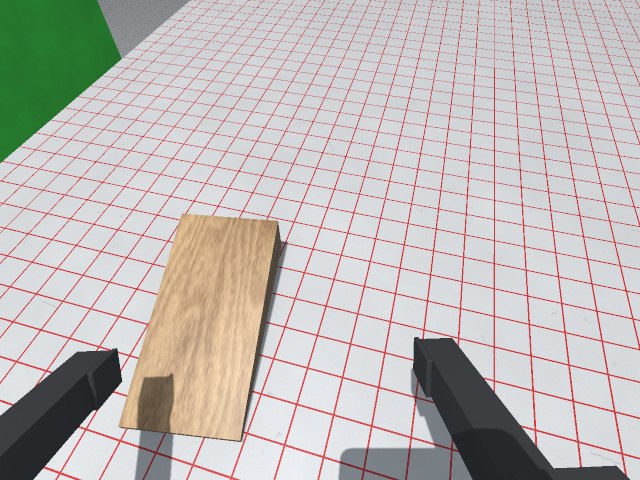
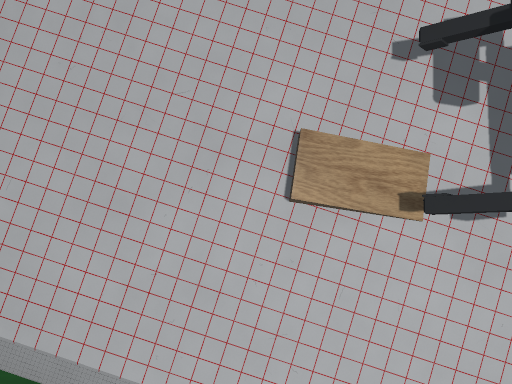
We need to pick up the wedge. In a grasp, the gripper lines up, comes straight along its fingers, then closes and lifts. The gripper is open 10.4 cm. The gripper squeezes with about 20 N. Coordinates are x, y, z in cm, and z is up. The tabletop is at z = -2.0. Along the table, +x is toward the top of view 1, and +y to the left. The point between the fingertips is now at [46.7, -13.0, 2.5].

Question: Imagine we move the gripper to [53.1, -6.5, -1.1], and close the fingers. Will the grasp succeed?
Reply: No.

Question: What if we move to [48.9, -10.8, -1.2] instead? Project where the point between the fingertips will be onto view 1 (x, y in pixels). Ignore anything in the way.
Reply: [232, 342]

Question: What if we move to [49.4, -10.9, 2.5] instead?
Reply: [220, 292]

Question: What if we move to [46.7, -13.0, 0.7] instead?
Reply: [272, 376]

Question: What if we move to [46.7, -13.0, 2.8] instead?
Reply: [266, 355]

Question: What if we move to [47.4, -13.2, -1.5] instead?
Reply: [283, 375]
